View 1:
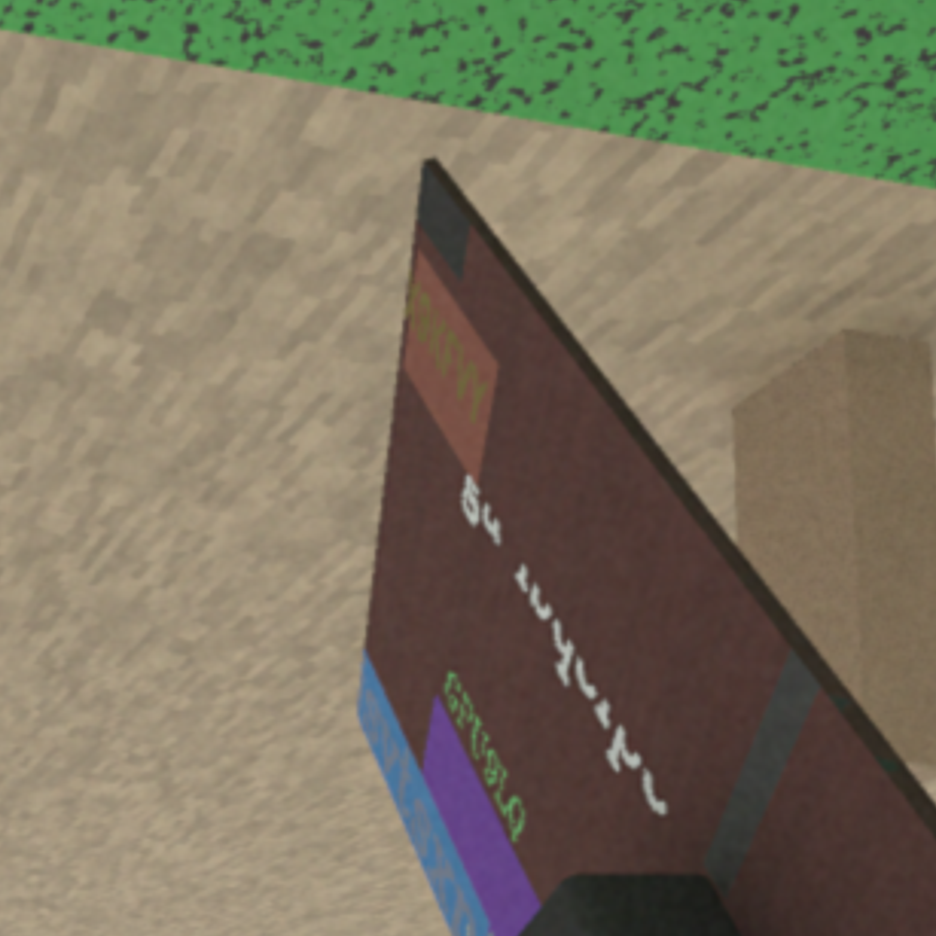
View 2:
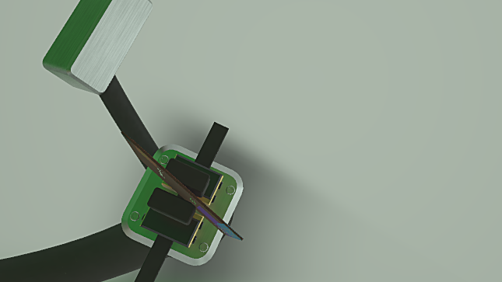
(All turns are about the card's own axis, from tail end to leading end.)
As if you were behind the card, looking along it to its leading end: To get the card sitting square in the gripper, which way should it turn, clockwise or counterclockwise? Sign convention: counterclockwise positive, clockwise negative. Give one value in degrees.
-16.5

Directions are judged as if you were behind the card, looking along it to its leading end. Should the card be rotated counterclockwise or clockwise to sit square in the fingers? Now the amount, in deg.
clockwise, 16.5°

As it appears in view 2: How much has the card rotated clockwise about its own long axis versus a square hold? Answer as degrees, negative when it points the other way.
16.5

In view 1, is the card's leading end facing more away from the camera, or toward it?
away
